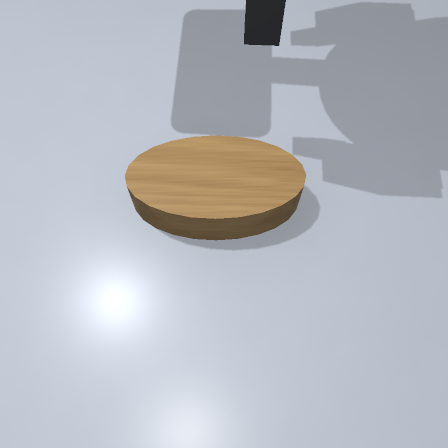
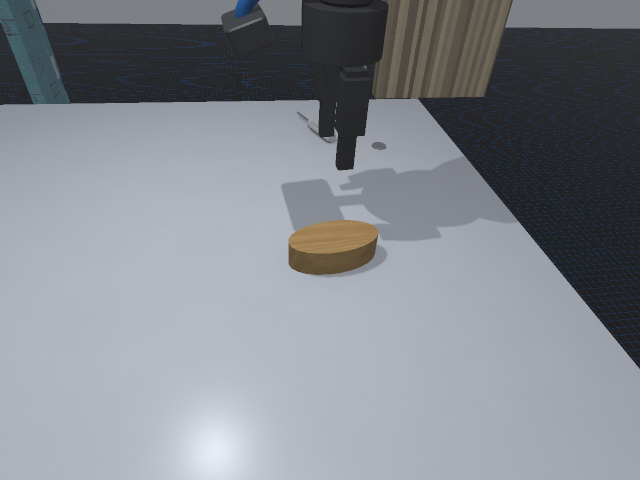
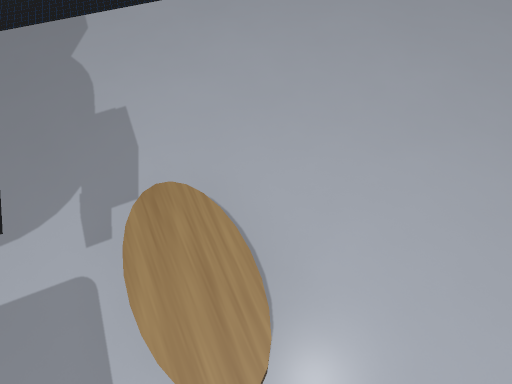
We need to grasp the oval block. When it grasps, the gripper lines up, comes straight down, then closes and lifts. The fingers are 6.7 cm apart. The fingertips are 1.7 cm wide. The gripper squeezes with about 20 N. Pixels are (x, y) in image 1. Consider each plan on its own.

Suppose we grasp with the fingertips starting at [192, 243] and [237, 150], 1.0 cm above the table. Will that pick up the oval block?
Yes.

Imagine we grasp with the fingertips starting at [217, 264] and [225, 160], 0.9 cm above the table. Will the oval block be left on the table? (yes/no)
yes

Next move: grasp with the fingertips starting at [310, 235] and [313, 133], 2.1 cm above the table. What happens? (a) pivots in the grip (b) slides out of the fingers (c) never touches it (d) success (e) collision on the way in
b

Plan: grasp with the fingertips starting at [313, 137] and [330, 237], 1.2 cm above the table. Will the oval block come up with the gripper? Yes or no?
No

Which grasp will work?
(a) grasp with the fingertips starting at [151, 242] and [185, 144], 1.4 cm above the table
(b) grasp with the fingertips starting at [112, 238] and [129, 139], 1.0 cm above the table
(a)

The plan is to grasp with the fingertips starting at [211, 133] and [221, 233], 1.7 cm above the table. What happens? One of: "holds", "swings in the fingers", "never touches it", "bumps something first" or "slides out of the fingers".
holds

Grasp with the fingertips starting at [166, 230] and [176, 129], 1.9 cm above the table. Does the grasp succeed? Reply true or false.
true

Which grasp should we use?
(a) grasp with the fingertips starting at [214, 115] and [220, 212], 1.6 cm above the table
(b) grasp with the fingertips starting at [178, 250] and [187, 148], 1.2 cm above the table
(b)
